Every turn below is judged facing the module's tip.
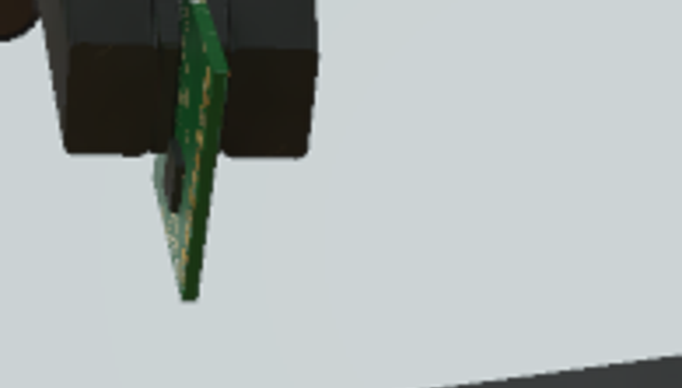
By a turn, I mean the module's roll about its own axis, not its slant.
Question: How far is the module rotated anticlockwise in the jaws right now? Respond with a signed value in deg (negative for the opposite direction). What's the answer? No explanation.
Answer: -4

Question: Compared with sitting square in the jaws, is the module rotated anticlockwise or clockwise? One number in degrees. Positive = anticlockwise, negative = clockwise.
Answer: -4

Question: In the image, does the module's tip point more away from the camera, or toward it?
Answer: Toward
